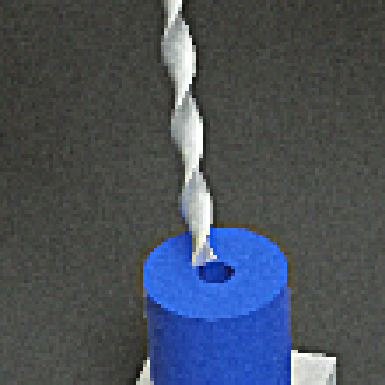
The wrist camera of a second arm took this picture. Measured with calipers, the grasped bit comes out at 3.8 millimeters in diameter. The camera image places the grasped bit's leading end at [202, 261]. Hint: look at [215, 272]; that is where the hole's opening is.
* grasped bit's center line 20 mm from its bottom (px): [183, 103]
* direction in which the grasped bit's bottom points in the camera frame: [0.03, 0.91, 0.41]
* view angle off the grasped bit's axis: 66.4°
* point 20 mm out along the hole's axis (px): [207, 139]
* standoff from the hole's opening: 2 mm
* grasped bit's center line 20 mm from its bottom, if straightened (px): [194, 127]
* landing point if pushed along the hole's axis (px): [203, 271]
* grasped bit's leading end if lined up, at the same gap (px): [214, 261]
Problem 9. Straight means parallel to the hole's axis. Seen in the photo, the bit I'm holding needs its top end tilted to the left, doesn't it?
No
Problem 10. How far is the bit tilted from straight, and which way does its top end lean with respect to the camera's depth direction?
16.8 degrees, top end away from the camera
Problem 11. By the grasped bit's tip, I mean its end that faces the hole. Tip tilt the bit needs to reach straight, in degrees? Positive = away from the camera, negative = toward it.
+16.8°
